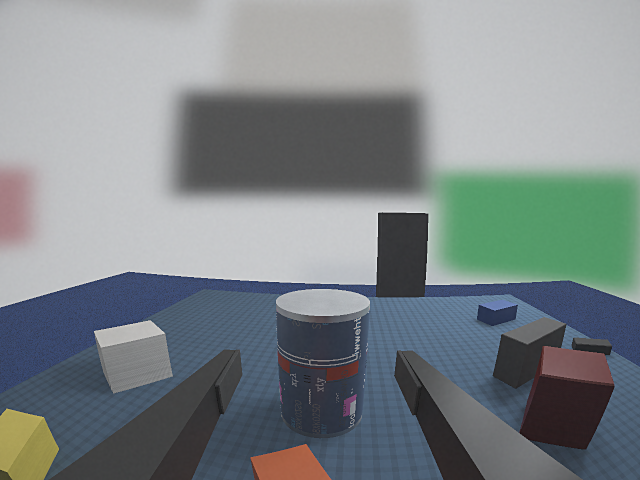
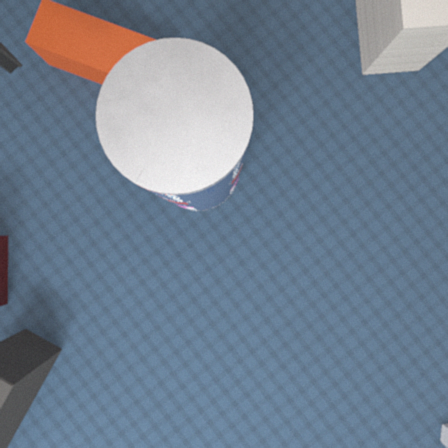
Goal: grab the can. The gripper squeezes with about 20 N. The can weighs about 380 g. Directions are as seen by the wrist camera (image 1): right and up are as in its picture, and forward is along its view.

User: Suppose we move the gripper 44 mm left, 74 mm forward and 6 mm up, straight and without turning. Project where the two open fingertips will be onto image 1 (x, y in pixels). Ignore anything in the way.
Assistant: (212, 314) and (315, 318)

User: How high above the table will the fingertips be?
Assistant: 99 mm

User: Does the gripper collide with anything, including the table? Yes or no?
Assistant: Yes
